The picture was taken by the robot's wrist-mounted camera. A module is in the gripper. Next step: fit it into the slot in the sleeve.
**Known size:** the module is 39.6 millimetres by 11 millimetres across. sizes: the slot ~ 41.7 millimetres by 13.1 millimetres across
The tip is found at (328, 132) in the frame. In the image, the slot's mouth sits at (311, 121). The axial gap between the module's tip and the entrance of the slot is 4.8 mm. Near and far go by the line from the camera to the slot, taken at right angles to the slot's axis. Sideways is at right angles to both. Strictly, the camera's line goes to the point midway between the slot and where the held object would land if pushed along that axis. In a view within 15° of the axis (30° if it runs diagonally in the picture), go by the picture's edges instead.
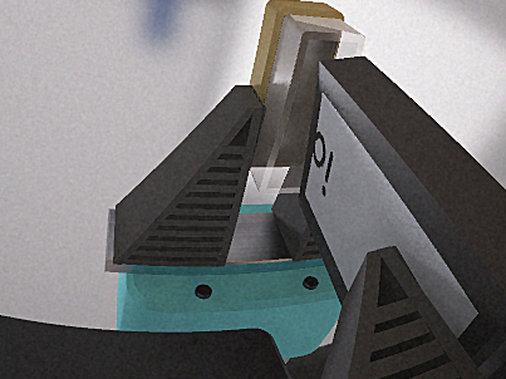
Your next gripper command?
Tilt the module's rear end 2° to the right, pivoting on its tip. Roll it 9° clockwise, as seen from its rear end. Move the module 1.6 mm to the left and 1.9 mm toward the viewer. Then guide it straight in.
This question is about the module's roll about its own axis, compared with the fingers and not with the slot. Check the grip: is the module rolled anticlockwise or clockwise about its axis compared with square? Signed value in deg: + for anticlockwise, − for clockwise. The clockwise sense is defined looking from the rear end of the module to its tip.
3
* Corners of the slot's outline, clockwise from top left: (308, 39), (358, 42), (311, 186), (266, 188)
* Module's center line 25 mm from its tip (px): (373, 201)
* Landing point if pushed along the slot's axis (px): (320, 121)
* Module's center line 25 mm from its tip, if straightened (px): (378, 198)
